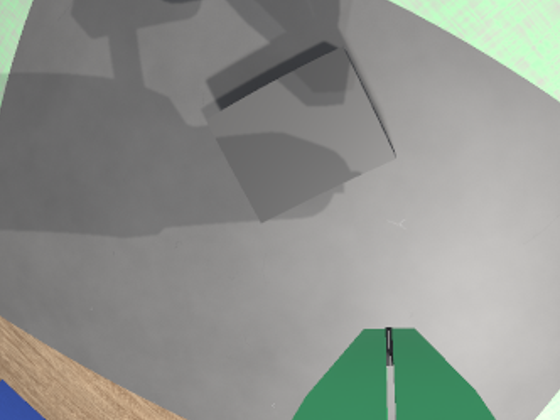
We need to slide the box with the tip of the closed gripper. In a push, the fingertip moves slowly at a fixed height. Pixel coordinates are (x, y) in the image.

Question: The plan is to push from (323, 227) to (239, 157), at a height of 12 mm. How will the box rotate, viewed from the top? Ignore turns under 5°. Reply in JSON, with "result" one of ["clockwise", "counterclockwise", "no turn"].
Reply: {"result": "clockwise"}
